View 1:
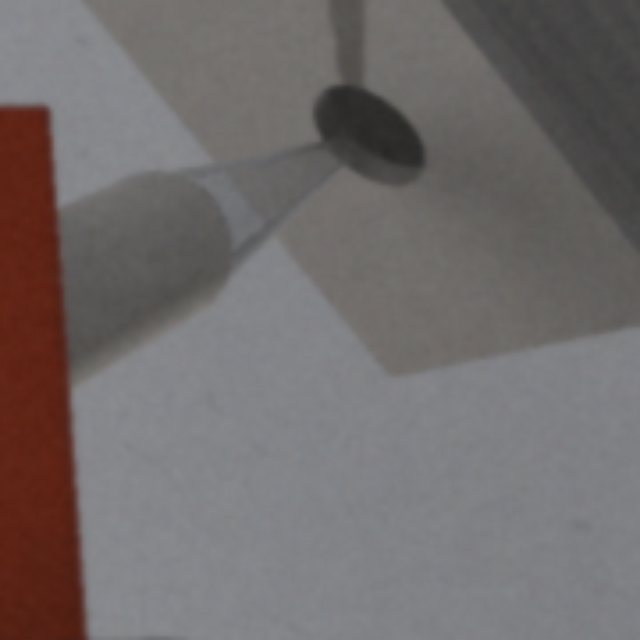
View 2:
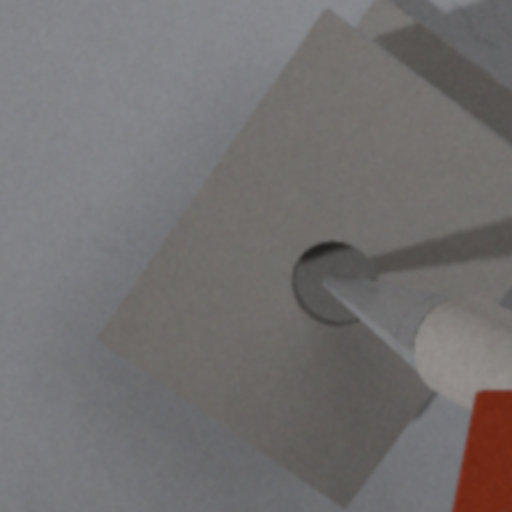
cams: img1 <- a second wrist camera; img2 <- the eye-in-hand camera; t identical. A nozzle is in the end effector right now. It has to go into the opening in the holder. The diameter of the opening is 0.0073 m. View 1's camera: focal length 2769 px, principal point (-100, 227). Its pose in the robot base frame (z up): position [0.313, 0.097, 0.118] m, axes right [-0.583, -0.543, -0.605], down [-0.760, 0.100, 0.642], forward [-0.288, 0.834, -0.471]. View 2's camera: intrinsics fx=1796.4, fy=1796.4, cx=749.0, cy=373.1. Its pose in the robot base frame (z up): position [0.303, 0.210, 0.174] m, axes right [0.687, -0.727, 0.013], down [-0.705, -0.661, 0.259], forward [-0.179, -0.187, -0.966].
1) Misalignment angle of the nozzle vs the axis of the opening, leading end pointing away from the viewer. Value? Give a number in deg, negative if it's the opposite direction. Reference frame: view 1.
33
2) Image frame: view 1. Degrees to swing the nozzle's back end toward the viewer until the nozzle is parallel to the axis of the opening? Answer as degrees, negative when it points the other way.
-33
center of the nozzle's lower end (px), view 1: (343, 148)
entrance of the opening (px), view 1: (368, 136)
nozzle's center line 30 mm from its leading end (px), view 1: (115, 270)
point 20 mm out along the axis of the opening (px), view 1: (169, 373)
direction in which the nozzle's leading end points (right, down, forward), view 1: [0.49, -0.21, 0.84]
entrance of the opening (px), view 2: (335, 284)
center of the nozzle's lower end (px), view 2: (330, 280)
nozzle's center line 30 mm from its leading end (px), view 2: (494, 362)
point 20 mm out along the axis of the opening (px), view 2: (277, 341)
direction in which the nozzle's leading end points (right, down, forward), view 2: [-0.57, -0.23, 0.79]
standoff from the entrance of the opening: 1.6 mm
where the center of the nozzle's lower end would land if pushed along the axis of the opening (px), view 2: (334, 276)
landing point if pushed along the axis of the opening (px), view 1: (359, 130)
